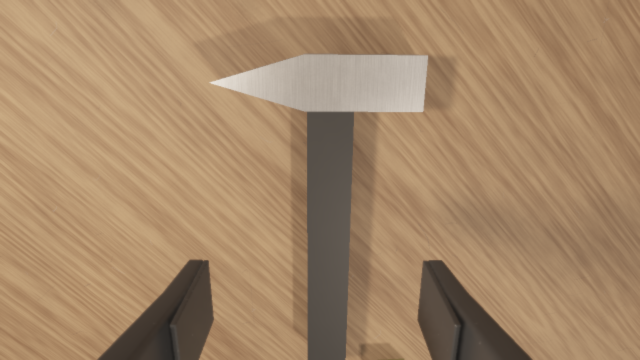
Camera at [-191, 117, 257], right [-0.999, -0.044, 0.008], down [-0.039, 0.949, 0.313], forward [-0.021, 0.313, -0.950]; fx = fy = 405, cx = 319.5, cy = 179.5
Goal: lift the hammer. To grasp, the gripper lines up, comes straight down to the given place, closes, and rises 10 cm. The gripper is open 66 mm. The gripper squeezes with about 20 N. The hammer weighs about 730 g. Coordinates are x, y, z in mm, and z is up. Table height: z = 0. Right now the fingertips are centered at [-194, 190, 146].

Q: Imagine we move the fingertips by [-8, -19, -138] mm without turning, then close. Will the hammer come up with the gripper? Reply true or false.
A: true

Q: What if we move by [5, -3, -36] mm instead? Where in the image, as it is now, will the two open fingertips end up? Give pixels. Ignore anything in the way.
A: [220, 230] and [385, 230]
